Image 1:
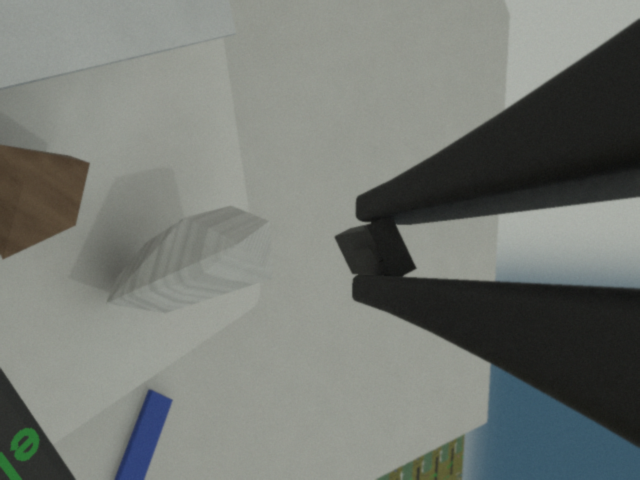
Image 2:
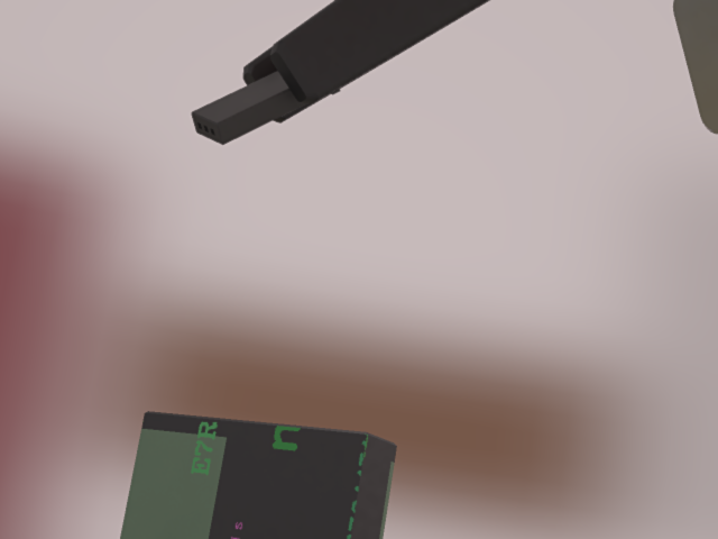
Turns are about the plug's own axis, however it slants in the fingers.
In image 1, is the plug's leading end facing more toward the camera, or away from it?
Away
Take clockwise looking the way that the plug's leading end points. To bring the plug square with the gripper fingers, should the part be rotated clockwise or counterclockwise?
Clockwise
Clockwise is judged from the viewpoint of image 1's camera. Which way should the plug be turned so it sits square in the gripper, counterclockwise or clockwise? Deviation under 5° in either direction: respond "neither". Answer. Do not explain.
Clockwise
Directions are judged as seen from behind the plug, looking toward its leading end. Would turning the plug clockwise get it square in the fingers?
Yes
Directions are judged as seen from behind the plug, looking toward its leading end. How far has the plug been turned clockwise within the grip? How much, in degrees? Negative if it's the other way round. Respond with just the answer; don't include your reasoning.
-29
